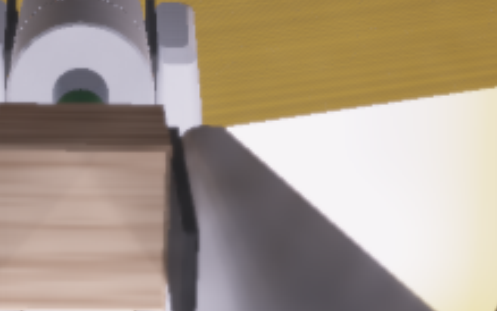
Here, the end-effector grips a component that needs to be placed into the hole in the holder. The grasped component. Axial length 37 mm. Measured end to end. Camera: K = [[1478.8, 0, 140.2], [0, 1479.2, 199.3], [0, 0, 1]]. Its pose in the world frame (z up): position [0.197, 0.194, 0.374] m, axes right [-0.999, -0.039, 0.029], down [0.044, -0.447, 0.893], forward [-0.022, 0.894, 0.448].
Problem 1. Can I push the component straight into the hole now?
Yes. It's lined up and straight, so slide it straight in.
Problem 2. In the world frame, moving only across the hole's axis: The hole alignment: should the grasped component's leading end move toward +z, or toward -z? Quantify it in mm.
0 mm
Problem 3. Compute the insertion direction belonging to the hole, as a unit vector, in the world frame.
[0.00, 0.99, 0.11]
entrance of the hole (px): [80, 95]
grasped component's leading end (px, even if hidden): [80, 112]
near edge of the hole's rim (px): [80, 67]
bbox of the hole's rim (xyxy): [52, 67, 109, 122]
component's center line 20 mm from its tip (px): [79, 170]
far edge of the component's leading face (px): [80, 131]
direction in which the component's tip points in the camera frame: [-0.03, -0.35, 0.94]
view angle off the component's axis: 17.1°
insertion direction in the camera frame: [-0.04, -0.35, 0.94]
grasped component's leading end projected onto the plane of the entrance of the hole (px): [80, 94]
